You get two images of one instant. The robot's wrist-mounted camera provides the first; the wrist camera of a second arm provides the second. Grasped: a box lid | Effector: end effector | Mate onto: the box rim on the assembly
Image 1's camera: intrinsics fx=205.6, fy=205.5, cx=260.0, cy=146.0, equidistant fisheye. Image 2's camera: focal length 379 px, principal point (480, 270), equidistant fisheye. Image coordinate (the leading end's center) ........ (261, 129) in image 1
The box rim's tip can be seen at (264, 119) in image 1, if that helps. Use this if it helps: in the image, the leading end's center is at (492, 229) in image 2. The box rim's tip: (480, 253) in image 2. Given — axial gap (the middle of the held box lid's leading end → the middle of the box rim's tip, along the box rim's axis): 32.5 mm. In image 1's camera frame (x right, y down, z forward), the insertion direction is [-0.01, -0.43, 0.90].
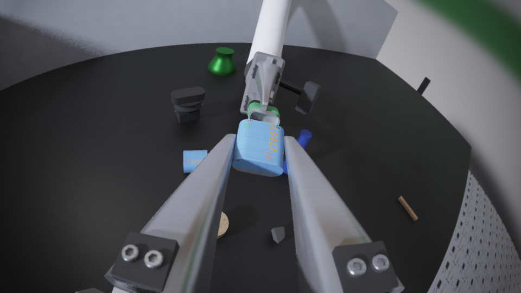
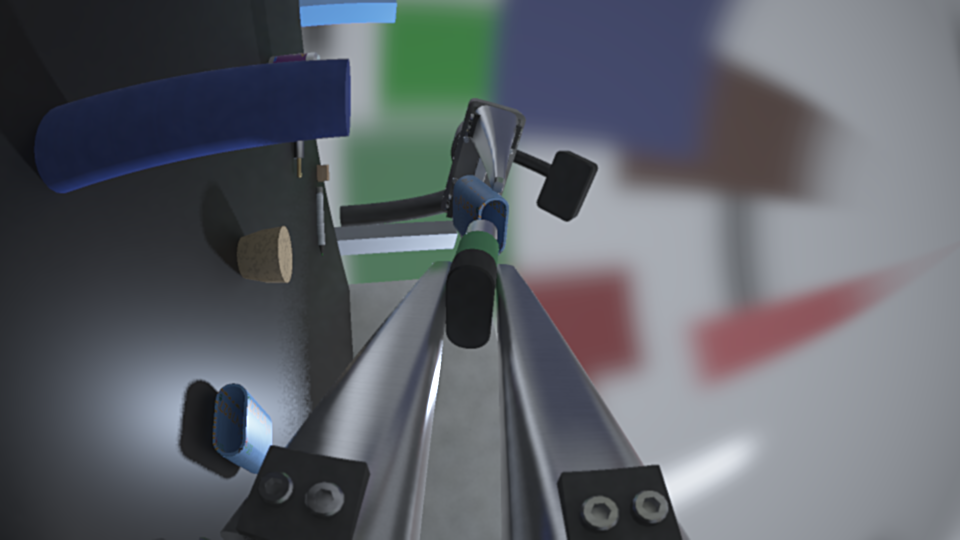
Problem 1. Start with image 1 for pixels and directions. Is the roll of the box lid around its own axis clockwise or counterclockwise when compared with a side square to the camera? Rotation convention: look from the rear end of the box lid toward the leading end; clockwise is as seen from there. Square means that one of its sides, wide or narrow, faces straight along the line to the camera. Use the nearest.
clockwise
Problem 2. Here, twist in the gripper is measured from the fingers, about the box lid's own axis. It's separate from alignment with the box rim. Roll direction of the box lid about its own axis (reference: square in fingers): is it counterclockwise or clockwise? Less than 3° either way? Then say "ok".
clockwise
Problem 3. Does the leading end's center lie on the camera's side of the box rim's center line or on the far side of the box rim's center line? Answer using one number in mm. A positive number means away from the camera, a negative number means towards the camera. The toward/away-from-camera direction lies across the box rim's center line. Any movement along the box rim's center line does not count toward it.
-3.7
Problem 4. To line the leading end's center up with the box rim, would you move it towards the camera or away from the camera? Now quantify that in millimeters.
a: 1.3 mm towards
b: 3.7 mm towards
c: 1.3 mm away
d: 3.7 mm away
d
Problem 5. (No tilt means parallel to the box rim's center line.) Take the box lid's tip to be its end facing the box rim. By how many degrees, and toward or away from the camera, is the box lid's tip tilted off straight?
28.7 degrees, toward the camera.
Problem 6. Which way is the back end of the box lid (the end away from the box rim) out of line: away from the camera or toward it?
Away from the camera
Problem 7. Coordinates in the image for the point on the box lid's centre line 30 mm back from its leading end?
(258, 165)
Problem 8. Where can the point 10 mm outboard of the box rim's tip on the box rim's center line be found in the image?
(264, 123)
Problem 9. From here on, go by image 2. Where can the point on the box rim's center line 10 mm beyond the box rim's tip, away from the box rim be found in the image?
(483, 242)
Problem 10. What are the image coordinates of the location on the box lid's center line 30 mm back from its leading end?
(468, 205)
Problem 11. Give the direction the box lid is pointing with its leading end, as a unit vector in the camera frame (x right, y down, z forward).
[0.40, 0.50, -0.76]
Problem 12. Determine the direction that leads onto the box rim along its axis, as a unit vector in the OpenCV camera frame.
[-0.10, 0.49, -0.87]
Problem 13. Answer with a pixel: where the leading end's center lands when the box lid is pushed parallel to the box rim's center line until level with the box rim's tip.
(487, 262)
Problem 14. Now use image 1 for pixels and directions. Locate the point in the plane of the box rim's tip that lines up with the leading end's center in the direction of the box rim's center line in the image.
(261, 115)
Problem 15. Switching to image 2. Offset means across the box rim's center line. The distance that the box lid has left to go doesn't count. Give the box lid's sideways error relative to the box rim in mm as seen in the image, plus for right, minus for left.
+3.1 mm
